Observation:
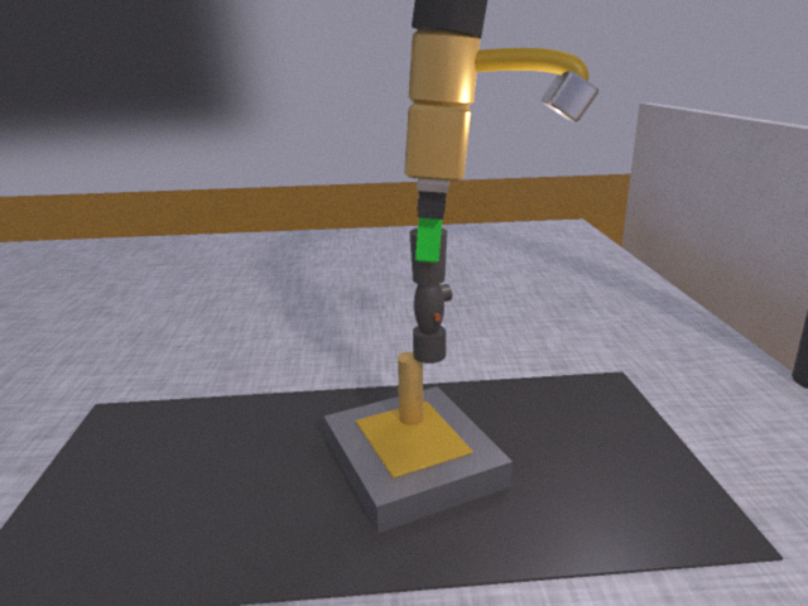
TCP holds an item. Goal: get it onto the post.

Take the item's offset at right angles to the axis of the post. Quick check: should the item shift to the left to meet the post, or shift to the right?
It should shift to the left.

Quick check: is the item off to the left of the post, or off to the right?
It's off to the right.

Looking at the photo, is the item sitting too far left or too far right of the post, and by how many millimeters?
Too far right, 16.1 mm
